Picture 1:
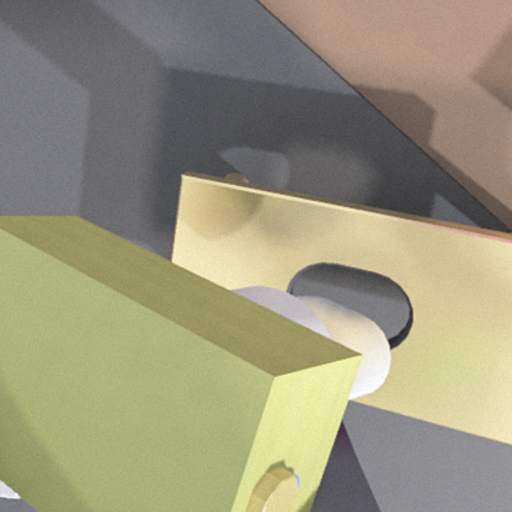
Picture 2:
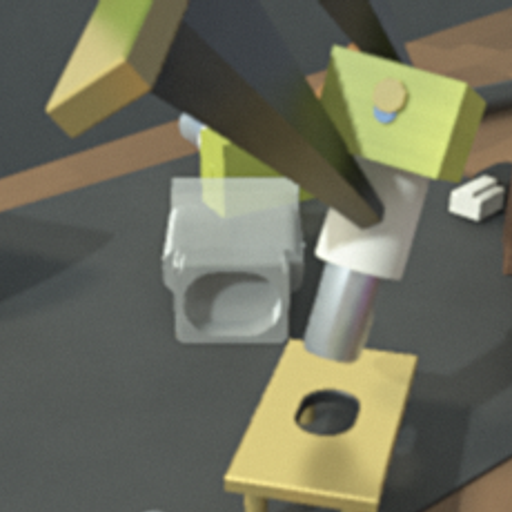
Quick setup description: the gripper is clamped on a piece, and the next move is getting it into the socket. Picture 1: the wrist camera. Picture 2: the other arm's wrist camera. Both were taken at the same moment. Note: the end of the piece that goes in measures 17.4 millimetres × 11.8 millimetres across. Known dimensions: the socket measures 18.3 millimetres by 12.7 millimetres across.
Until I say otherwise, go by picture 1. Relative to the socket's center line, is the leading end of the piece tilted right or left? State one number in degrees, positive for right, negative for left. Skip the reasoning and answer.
22

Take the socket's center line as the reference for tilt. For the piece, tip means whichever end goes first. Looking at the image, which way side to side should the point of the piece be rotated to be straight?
Left

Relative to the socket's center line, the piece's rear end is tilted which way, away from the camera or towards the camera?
towards

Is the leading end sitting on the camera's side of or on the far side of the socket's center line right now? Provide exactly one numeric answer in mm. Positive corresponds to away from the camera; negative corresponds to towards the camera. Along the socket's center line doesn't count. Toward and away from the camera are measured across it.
-0.3

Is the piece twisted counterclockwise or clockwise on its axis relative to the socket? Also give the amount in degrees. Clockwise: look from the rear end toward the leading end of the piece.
5 degrees clockwise

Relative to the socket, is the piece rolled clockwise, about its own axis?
yes

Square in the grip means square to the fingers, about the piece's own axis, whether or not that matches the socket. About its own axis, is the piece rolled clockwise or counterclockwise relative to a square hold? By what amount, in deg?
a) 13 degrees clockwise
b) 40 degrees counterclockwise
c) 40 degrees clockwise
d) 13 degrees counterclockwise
a

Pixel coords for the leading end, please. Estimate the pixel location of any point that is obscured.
(334, 343)

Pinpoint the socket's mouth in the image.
(347, 308)

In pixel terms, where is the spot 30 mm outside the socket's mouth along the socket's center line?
(318, 390)

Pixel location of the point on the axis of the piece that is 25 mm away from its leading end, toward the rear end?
(241, 364)

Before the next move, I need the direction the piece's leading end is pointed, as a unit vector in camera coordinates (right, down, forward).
[0.70, 0.03, 0.72]

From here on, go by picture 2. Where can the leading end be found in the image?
(331, 353)

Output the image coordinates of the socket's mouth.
(327, 411)

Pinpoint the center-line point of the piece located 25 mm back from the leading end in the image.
(366, 237)

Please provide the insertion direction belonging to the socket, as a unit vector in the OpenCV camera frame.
[0.00, 0.77, 0.64]

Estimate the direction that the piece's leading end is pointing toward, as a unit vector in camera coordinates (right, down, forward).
[-0.27, 0.89, 0.36]

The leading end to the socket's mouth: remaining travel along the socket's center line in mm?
15.1 mm

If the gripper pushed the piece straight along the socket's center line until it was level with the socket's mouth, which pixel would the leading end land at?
(329, 411)

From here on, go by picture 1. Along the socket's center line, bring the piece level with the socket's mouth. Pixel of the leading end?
(347, 306)

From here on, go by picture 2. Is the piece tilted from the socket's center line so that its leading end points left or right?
left
